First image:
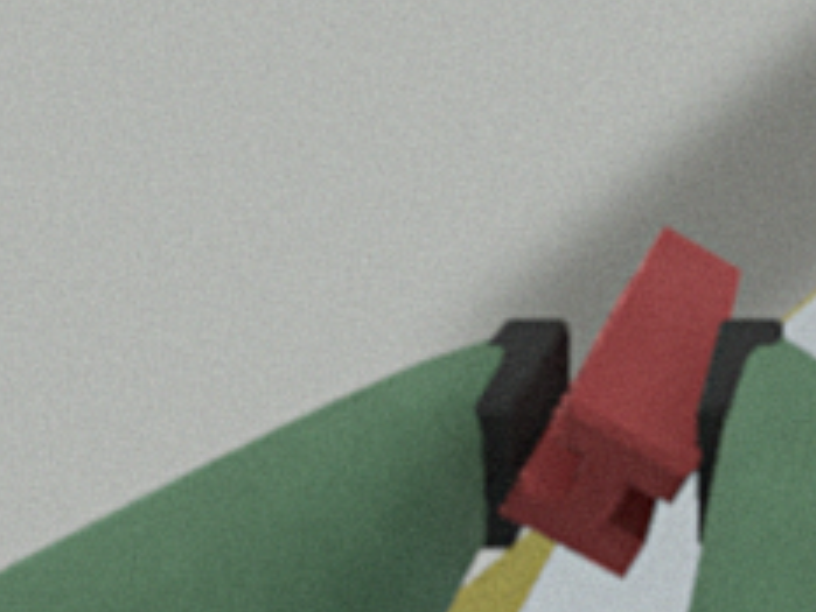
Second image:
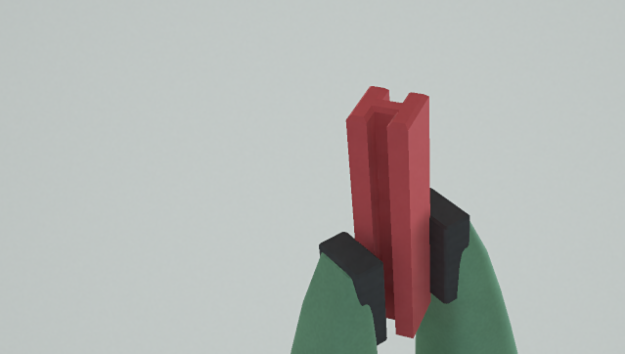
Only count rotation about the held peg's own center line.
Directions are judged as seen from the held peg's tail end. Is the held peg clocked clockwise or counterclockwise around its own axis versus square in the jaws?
Clockwise
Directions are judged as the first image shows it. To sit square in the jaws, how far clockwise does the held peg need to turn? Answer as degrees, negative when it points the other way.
-32
